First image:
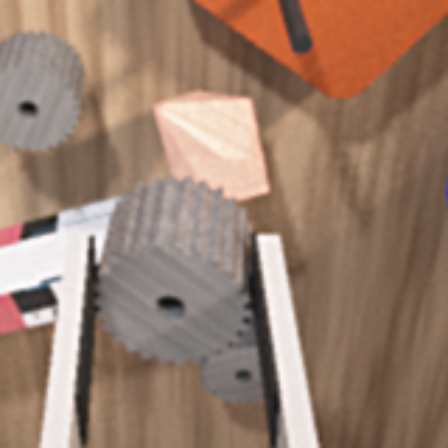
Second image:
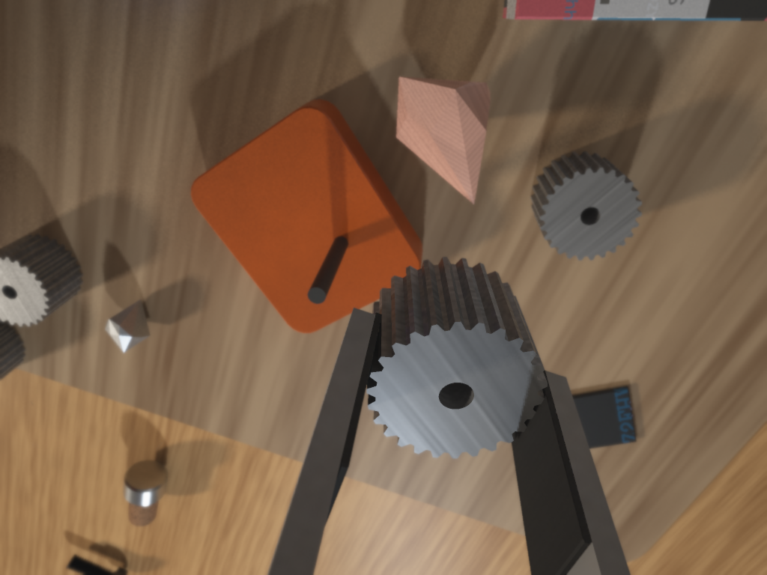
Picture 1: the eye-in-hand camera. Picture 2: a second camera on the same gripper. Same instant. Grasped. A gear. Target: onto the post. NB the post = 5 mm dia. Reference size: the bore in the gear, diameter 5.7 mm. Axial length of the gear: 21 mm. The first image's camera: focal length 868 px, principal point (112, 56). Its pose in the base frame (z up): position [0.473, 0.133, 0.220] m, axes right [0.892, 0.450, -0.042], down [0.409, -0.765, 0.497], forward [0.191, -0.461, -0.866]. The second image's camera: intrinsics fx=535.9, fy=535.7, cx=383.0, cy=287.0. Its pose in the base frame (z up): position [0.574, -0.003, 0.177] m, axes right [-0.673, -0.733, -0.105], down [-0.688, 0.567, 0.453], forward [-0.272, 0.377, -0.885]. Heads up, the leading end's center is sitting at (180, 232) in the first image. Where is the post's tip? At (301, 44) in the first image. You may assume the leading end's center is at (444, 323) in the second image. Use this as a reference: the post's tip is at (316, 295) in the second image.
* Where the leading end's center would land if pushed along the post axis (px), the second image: (445, 253)
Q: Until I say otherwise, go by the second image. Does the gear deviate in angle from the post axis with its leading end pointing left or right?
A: Left
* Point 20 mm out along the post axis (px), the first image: (316, 93)
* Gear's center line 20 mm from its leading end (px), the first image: (170, 304)
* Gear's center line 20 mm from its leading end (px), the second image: (455, 392)
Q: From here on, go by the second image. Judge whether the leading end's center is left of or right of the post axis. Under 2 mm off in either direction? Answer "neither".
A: Right
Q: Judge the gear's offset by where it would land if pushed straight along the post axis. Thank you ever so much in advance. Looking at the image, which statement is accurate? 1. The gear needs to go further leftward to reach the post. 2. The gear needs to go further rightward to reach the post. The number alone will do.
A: 1
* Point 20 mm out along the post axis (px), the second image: (298, 335)
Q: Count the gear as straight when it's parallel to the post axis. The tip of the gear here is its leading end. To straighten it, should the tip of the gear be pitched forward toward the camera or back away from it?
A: The tip should be pitched back away from the camera.
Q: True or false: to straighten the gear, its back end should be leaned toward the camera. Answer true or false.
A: true
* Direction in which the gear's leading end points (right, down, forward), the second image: [0.01, -0.51, 0.86]
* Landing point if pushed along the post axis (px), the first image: (176, 134)
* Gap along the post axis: 34 mm
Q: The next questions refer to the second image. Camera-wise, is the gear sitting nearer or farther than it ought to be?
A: nearer
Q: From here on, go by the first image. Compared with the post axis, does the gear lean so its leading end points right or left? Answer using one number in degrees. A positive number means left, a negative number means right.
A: -6
